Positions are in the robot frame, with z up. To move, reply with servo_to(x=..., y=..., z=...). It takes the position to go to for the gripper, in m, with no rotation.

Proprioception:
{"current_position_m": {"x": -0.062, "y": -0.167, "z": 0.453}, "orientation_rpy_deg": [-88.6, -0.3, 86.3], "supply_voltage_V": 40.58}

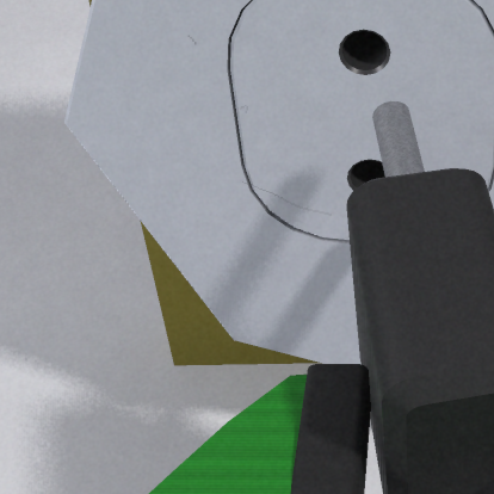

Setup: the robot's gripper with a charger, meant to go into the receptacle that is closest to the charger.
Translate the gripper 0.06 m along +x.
servo_to(x=-0.002, y=-0.167, z=0.453)
